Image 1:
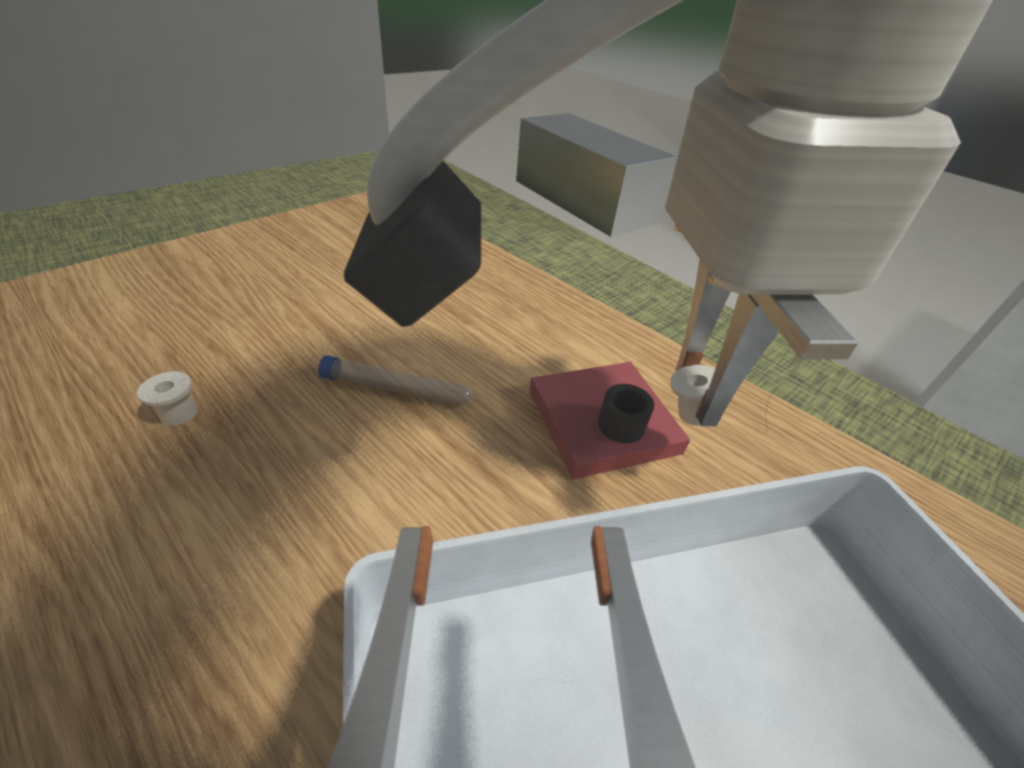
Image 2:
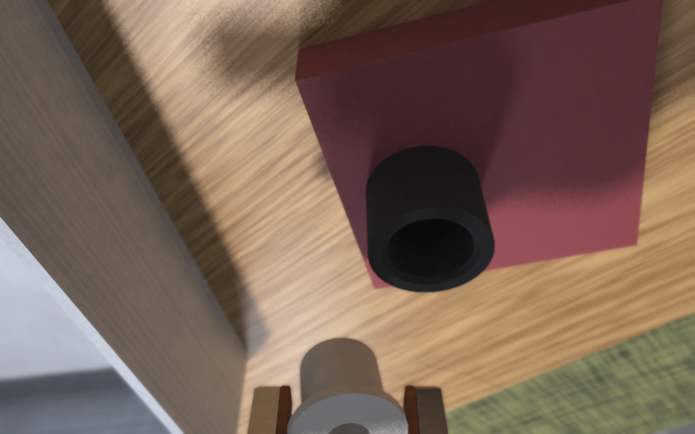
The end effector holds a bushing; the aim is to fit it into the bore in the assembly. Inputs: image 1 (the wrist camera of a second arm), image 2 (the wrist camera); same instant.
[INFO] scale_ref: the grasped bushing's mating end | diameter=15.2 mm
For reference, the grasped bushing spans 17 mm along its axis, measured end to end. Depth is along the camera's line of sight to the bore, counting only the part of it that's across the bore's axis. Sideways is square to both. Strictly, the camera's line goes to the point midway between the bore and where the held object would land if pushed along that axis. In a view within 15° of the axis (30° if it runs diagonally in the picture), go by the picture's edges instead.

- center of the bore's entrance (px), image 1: (629, 400)
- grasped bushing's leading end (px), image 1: (697, 413)
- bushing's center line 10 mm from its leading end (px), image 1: (697, 394)
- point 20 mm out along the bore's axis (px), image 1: (640, 366)
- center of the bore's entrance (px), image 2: (430, 253)
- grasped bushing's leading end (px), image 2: (338, 368)
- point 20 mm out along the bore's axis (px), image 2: (444, 350)
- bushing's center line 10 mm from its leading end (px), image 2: (343, 407)
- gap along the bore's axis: 9.3 mm
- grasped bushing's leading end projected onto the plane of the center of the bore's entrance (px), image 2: (339, 328)
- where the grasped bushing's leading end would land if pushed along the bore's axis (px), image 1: (690, 428)
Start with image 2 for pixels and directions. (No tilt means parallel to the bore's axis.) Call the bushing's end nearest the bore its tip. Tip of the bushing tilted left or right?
Left
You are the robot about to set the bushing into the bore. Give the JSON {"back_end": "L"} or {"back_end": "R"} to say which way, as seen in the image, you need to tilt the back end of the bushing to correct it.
{"back_end": "L"}
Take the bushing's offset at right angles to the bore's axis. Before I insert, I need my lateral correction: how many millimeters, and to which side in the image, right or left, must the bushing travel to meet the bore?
18.1 mm, right
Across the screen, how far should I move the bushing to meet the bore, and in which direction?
18.1 mm to the right
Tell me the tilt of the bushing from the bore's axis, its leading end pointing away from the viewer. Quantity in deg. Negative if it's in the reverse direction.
17
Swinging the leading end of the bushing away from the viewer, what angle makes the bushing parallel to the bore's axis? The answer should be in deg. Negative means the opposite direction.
-17
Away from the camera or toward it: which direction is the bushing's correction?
Toward the camera.
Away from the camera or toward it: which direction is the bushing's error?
Away from the camera.
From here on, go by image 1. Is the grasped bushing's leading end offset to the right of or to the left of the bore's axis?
right
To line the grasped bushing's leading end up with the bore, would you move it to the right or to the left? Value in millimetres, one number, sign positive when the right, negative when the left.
-28.2
